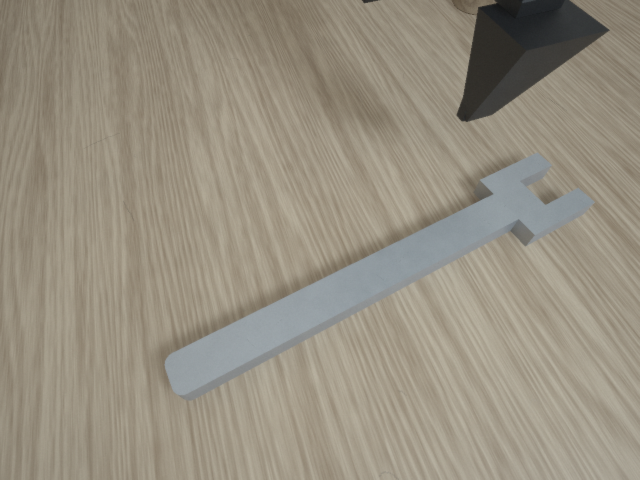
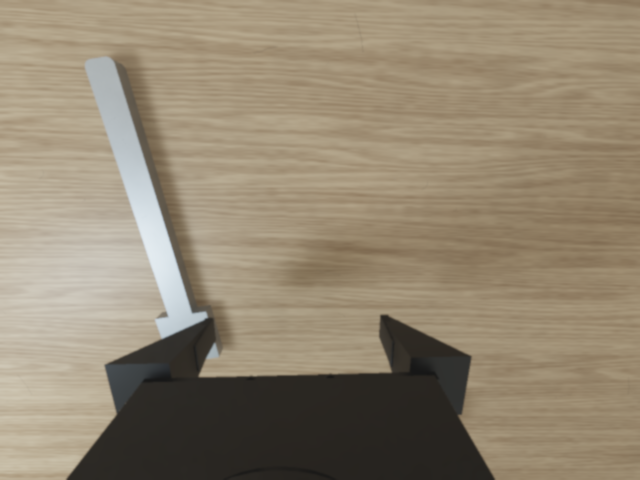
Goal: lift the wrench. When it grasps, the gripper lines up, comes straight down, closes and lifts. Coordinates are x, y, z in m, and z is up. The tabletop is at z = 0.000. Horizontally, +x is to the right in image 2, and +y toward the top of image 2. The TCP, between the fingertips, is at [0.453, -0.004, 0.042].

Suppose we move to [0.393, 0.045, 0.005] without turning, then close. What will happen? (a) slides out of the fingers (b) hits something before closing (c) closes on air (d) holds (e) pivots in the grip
d

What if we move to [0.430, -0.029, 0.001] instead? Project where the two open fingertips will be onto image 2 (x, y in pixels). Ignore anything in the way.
[206, 327] and [337, 324]

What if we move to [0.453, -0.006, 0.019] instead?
[226, 313] and [371, 310]

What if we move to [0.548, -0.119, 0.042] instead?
[356, 460] and [492, 456]

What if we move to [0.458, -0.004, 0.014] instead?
[234, 306] and [376, 304]

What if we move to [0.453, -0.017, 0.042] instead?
[217, 347] and [378, 343]

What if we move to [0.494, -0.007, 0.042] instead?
[279, 332] and [440, 328]

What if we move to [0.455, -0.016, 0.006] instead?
[234, 315] and [369, 313]
